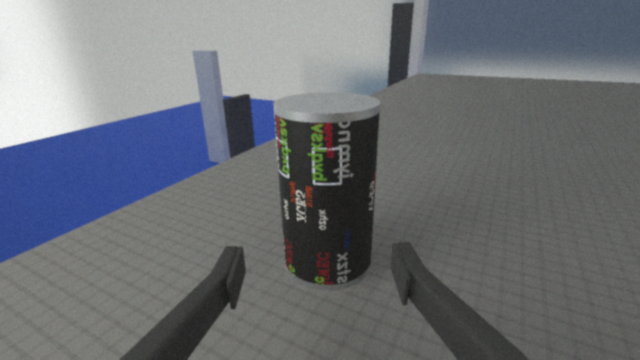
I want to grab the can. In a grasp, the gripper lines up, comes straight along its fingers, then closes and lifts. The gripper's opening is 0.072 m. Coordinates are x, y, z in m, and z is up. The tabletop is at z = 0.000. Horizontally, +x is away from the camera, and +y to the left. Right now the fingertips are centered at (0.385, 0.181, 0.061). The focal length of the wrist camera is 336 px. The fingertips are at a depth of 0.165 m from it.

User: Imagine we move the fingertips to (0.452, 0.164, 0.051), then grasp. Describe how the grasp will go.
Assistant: A finger hits the can on the way in.

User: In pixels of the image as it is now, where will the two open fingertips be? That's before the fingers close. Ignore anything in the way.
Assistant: (290, 209) and (395, 207)
